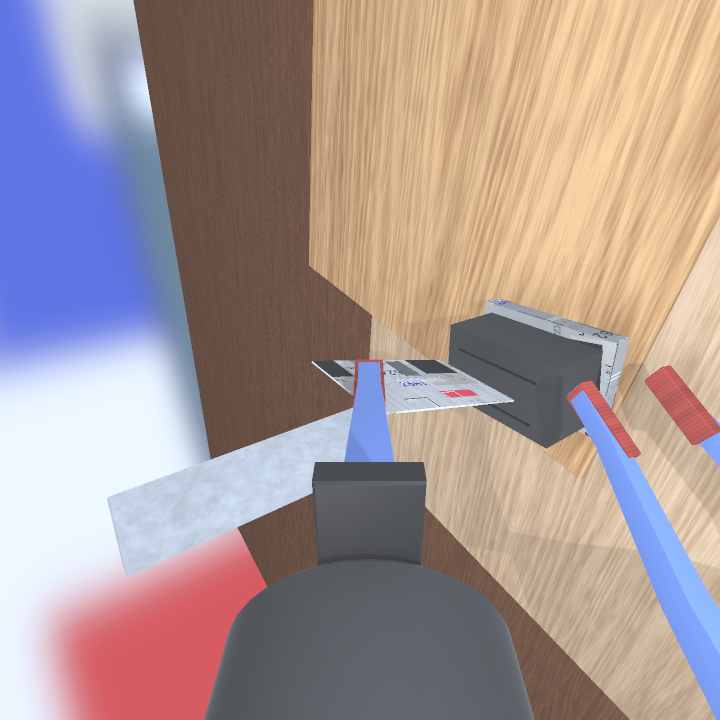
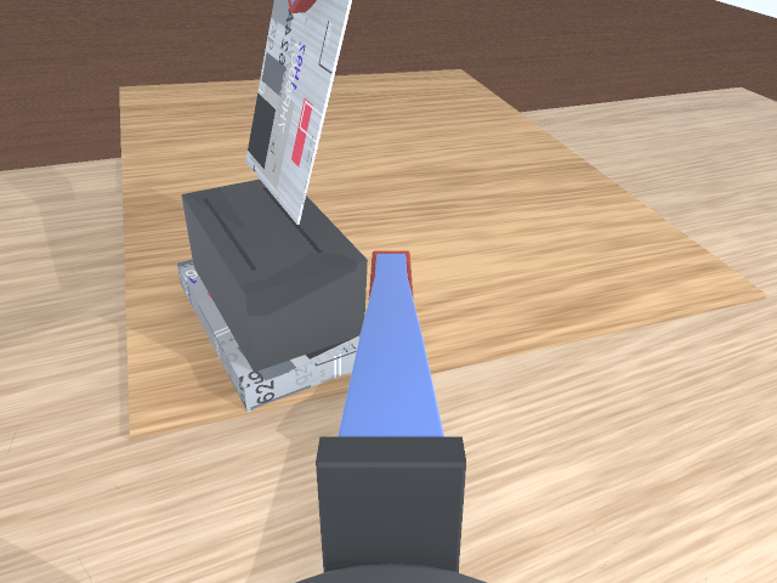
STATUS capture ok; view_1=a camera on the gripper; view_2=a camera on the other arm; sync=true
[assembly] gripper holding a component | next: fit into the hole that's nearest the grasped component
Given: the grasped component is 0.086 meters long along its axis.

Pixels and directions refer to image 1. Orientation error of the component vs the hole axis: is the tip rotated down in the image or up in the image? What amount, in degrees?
12° down
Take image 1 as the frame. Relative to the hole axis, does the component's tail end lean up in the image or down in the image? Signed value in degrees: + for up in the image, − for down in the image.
+12
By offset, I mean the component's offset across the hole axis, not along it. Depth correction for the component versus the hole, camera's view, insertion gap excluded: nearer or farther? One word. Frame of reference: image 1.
nearer
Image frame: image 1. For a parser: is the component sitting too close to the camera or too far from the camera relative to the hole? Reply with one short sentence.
It is too far from the camera.
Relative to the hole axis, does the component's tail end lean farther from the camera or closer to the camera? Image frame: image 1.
Closer
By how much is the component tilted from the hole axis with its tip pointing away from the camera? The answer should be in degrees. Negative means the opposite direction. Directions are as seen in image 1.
+9
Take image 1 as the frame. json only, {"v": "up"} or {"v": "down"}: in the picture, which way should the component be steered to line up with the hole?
{"v": "up"}
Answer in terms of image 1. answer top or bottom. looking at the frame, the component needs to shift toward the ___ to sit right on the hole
top
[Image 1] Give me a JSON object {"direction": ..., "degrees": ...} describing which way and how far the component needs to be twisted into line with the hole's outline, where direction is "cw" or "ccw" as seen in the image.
{"direction": "ccw", "degrees": 2}
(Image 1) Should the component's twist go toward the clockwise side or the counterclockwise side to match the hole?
counterclockwise
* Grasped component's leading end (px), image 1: (474, 378)
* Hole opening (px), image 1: (493, 365)
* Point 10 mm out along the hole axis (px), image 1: (480, 369)
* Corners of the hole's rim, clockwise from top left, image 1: (458, 347), (535, 382), (534, 385), (458, 350)
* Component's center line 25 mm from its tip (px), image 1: (441, 380)
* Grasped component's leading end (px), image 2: (270, 191)
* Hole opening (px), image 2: (289, 216)
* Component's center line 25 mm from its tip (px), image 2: (283, 126)
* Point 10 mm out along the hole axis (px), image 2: (288, 193)
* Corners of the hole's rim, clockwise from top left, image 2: (261, 187), (265, 186), (321, 250), (317, 252)
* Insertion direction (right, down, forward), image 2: [-0.06, 0.79, 0.61]
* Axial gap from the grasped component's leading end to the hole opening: 11.3 mm
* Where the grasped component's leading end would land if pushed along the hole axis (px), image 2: (271, 217)
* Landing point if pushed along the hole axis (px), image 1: (488, 373)
